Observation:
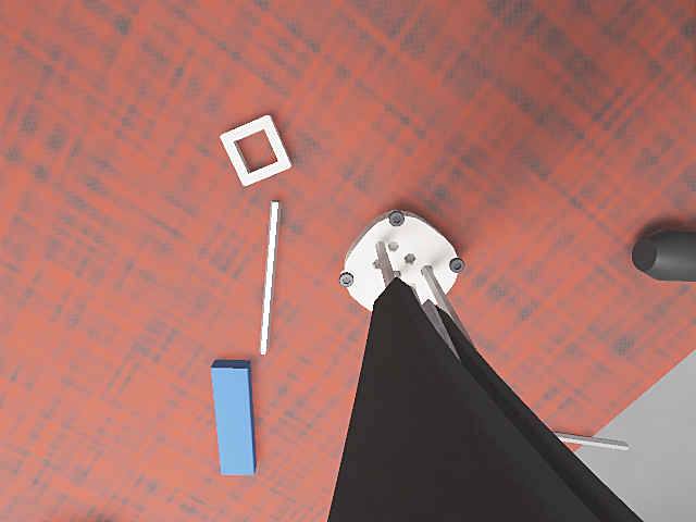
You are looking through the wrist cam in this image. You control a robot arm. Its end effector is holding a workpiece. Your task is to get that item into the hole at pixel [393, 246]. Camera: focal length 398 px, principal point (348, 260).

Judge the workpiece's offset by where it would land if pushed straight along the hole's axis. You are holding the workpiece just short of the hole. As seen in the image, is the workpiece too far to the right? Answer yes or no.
No
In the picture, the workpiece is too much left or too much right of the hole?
Too much left
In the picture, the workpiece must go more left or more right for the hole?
More right
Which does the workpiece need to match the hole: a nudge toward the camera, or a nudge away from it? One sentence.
It needs a nudge away from the camera.
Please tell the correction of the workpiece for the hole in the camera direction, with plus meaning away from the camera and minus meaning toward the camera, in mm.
+2.6 mm
